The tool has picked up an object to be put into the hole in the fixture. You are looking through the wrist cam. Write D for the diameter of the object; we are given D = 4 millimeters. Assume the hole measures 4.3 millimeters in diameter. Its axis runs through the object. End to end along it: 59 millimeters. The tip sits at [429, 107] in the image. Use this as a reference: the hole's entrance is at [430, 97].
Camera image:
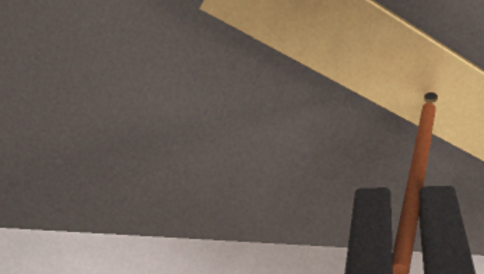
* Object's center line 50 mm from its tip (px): [405, 239]
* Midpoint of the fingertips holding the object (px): [404, 201]
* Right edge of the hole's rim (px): [438, 96]
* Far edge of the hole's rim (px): [431, 103]
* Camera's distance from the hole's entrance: 14.8 cm
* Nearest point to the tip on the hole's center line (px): [431, 102]
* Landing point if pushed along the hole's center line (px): [428, 103]
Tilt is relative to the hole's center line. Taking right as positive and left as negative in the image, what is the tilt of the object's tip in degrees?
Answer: 10°
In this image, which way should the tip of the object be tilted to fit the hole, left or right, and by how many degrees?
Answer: Left, 10 degrees
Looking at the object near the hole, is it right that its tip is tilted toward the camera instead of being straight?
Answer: No
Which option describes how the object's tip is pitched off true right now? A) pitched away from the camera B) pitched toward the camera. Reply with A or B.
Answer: A
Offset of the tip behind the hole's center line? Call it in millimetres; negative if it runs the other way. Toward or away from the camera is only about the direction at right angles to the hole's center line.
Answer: 2.0
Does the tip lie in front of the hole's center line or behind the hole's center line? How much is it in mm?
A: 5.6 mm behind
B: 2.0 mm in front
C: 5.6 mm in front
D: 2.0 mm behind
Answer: D
